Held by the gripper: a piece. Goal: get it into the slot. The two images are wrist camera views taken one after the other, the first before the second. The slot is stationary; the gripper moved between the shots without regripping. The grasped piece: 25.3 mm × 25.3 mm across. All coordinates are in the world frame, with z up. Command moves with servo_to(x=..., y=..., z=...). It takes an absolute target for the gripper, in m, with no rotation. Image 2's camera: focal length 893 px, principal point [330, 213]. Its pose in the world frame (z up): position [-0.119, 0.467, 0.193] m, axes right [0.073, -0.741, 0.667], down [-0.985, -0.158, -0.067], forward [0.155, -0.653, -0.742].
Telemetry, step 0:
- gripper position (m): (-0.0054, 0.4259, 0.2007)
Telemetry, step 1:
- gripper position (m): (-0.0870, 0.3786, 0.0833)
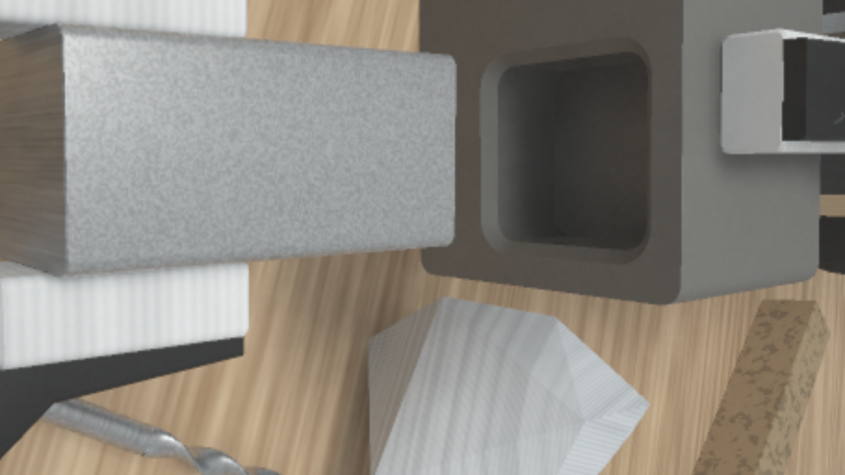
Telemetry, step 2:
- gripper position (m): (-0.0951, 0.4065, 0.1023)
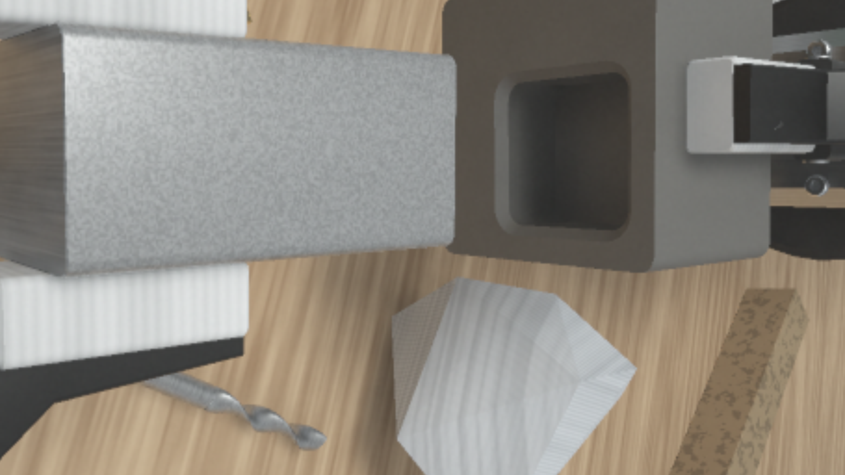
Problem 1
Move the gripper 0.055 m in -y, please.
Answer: servo_to(x=-0.0951, y=0.3515, z=0.1023)
